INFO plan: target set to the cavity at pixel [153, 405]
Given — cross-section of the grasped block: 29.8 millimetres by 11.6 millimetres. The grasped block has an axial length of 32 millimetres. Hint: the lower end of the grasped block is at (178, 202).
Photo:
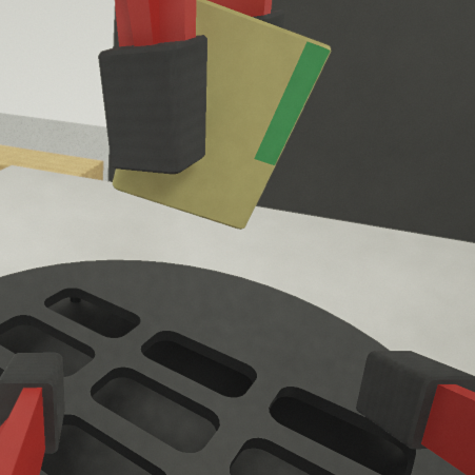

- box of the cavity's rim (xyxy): [82, 362, 226, 460]
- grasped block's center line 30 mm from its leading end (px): (241, 32)
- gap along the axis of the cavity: 0.0527 m
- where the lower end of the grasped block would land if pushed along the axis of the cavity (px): (151, 380)
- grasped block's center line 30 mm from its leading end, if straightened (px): (205, 24)

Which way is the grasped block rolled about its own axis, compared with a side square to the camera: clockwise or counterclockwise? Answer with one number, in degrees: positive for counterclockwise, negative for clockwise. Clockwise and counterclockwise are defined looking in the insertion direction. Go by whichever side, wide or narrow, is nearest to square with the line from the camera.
7

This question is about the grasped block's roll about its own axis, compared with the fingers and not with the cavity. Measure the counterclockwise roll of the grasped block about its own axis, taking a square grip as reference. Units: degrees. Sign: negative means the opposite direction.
29

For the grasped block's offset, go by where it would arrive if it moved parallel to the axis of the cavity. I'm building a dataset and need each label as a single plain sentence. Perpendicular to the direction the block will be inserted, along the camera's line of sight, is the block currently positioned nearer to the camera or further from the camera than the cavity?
It is positioned further from the camera.

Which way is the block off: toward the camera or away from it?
Away from the camera, 10.5 mm.

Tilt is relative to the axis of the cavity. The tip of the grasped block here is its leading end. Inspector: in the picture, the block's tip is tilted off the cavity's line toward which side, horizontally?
Left

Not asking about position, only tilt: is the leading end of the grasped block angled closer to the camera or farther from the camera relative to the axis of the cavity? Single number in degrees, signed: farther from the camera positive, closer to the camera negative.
-4

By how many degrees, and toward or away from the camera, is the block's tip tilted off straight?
4 degrees, toward the camera.

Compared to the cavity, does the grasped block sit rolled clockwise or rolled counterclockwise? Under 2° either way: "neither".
counterclockwise

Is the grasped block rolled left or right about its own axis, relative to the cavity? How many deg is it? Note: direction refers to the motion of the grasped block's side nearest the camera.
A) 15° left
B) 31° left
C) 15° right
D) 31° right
D
